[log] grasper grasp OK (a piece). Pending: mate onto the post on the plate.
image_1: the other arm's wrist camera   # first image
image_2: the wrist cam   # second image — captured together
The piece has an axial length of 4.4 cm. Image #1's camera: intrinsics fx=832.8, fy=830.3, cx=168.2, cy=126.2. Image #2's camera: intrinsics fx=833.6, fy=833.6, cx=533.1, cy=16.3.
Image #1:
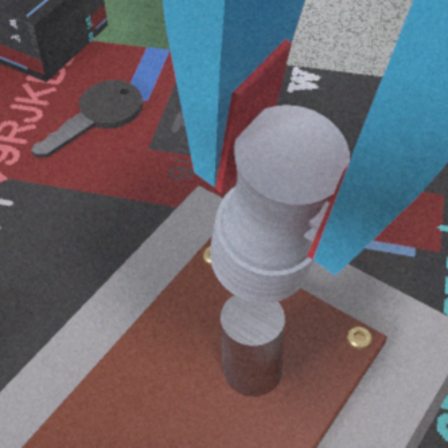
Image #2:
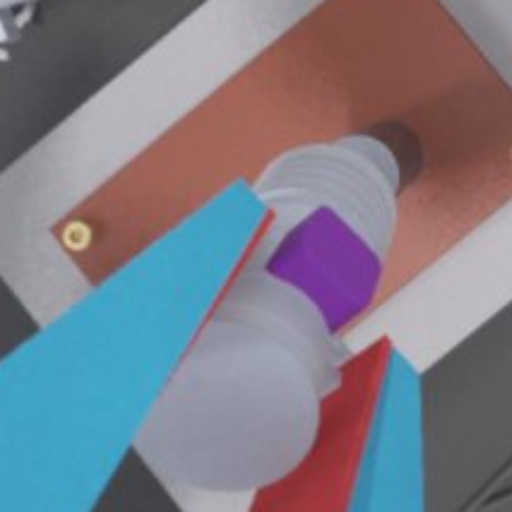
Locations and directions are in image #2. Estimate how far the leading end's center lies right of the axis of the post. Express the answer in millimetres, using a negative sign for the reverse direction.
1.5

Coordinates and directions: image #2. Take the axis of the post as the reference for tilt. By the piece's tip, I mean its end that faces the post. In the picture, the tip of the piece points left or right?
left

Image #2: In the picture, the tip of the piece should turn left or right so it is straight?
right

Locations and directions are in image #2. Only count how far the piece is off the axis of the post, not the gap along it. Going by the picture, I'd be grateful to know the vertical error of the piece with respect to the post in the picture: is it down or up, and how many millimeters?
Down, 0.8 mm

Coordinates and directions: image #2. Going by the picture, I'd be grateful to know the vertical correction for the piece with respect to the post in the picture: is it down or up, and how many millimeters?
Up, 0.8 mm

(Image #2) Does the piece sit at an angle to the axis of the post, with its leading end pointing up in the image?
Yes

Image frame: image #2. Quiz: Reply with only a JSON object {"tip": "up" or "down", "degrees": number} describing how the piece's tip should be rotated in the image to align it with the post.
{"tip": "down", "degrees": 14}
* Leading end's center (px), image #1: (260, 255)
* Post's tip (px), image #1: (252, 317)
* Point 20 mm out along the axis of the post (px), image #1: (252, 268)
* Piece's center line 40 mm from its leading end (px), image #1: (288, 165)
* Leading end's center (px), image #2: (325, 210)
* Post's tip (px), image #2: (357, 176)
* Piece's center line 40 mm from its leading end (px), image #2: (234, 380)
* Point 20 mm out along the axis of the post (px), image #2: (325, 199)
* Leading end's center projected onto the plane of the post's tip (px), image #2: (365, 181)
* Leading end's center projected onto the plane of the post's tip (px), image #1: (259, 318)

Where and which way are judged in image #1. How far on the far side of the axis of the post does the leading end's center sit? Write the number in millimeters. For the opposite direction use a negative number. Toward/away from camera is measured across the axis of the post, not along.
-0.3

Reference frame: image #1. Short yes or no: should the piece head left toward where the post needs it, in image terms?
Yes
